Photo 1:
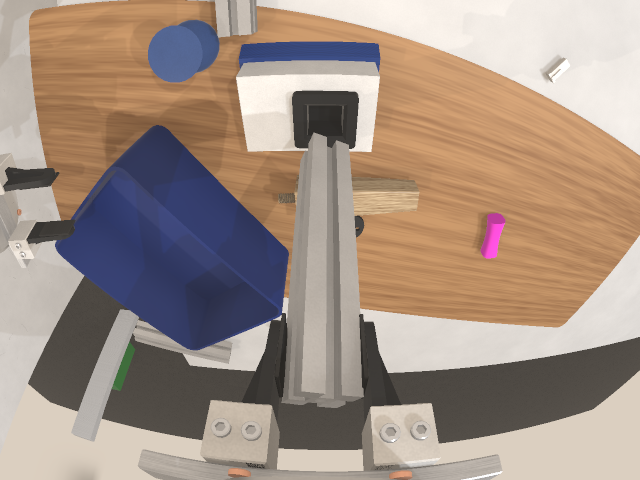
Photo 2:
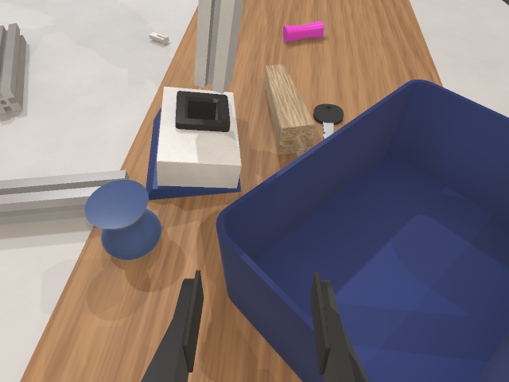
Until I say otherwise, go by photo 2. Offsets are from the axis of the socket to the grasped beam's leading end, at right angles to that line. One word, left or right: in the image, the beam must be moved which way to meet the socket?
left
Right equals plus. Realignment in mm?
-5.6 mm
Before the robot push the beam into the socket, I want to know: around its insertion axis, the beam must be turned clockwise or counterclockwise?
Counterclockwise
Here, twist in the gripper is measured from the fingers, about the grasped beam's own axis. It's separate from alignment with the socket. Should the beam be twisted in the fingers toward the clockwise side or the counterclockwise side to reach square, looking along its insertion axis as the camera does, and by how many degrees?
the counterclockwise side, 22.2 degrees
